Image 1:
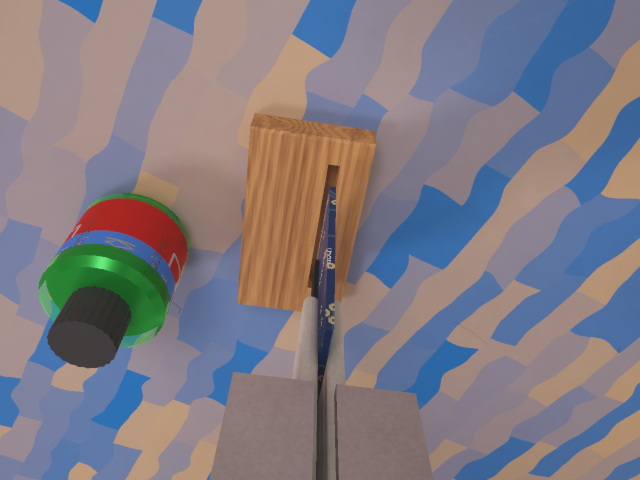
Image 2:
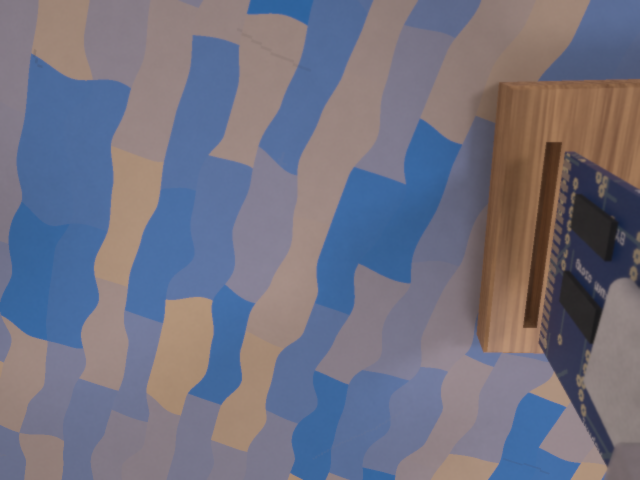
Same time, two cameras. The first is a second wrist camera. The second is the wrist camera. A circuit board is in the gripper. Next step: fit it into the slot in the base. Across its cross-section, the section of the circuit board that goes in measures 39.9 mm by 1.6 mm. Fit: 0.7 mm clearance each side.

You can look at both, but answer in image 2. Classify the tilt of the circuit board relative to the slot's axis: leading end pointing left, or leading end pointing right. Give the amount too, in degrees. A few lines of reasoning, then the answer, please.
Leading end at [554, 253]
20 mm back along its center line: [596, 302]
If it were straight, that would be at [596, 302]
The difference has a component of 0.4 px left
At about 6.52 px/mm, that's 0.4 / 6.52 = 0.1 mm
Its back end leans asin(0.1 / 20) = 0° that way
Final answer: 0°
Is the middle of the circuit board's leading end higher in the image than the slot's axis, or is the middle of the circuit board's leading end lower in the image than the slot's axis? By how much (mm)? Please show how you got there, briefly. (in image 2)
Leading end at [554, 253], slot at [541, 241]
Gap along the axis ≈ 8.2 mm
Pushed straight in, it lands at [541, 238]
Its miss has a component of 3.0 px up in the image
Scale that way ≈ 4.55 px/mm
Offset = 3.0 / 4.55 = 0.7 mm
Final answer: Higher, 0.7 mm
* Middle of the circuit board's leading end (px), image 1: [321, 251]
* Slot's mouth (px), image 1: [322, 231]
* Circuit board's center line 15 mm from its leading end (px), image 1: [319, 289]
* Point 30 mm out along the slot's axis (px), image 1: [318, 306]
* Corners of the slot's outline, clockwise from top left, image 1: [328, 164], [340, 166], [317, 288], [307, 287]
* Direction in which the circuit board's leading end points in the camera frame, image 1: [0.03, -0.59, 0.81]
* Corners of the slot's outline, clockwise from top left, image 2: [546, 142], [562, 141], [536, 328], [522, 327]
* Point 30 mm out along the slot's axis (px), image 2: [600, 312]
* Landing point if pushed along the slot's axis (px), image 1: [321, 233]
